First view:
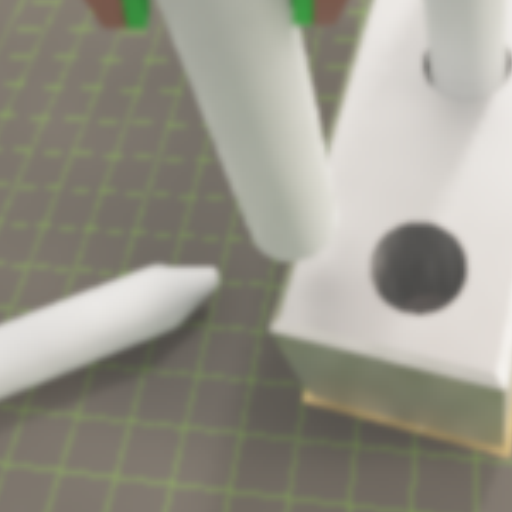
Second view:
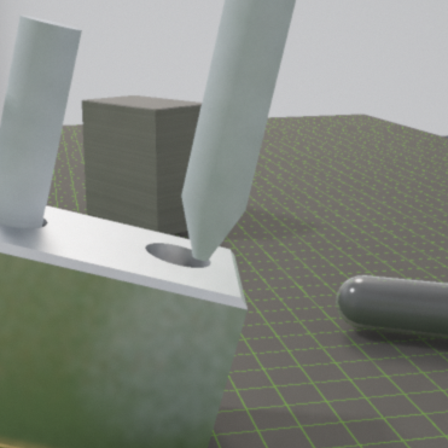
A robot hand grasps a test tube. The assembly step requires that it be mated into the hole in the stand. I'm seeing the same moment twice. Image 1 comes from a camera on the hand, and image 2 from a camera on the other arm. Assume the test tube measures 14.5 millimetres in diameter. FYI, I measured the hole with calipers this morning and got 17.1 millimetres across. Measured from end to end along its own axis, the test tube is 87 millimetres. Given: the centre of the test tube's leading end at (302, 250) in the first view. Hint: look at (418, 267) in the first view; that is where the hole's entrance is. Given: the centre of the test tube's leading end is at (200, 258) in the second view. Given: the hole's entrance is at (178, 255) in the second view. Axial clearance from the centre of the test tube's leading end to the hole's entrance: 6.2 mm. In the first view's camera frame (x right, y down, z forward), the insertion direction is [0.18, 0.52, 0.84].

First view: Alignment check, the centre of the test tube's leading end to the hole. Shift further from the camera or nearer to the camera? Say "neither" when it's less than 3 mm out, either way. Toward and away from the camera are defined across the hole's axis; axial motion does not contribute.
Nearer

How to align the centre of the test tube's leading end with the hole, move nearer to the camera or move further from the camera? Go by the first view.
Nearer

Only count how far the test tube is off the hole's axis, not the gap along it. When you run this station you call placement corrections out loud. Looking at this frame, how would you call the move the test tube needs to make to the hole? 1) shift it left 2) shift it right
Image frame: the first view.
2

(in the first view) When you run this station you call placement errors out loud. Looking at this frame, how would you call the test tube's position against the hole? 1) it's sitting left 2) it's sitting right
1
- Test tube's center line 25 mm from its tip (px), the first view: (283, 186)
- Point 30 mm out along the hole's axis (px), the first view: (404, 195)
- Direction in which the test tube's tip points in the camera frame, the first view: [0.14, 0.53, 0.84]
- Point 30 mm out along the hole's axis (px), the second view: (207, 139)
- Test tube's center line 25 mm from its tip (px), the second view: (225, 149)
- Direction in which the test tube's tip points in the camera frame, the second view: [-0.21, 0.95, 0.23]
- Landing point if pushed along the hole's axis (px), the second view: (194, 283)
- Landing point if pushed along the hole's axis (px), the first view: (308, 263)

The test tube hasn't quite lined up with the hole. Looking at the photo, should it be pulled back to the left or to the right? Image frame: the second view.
It should be pulled back to the left.
